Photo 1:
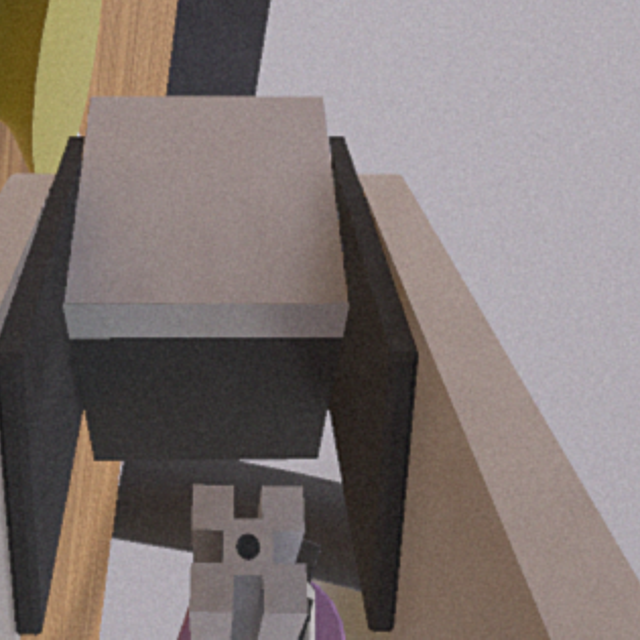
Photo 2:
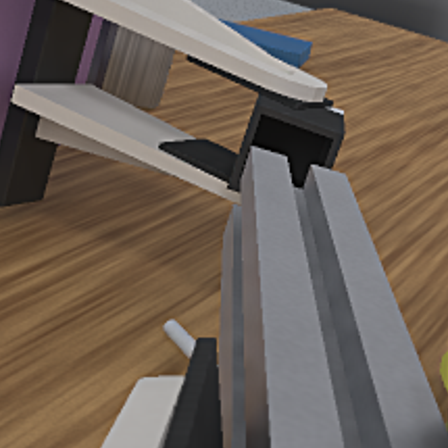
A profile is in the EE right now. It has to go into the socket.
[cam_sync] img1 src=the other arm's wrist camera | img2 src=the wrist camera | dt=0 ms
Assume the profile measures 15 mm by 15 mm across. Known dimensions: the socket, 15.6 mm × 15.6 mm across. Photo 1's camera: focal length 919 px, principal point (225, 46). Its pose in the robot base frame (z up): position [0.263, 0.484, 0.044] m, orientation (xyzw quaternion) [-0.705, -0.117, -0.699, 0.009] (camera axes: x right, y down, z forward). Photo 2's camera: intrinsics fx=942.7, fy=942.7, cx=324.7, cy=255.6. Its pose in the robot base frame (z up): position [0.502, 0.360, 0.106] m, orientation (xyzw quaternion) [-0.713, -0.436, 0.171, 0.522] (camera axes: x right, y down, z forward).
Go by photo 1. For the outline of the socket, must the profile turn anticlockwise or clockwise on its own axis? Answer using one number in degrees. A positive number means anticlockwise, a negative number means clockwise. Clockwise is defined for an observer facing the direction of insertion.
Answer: -1
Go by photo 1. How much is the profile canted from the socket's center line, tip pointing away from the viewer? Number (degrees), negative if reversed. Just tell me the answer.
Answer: -5
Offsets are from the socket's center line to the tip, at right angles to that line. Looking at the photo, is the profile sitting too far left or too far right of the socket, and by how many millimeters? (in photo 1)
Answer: Too far right, 5.5 mm
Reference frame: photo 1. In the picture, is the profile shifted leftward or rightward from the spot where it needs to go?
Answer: It's shifted rightward.
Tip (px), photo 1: (248, 546)
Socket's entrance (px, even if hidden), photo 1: (206, 357)
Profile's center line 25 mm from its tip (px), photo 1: (242, 587)
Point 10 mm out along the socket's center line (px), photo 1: (206, 406)
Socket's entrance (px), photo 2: (285, 161)
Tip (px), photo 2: (284, 205)
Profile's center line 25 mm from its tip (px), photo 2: (293, 265)
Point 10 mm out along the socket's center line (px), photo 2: (283, 173)
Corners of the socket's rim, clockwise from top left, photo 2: (261, 113), (333, 139), (308, 208), (237, 183)
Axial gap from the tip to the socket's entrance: 50.2 mm
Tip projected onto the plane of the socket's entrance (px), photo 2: (294, 136)
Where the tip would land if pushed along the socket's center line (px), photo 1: (265, 357)
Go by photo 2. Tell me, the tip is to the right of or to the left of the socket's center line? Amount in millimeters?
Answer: Right, 1.9 mm
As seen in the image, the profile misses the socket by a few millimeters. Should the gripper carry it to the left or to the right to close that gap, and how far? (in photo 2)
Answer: To the left, 1.9 mm
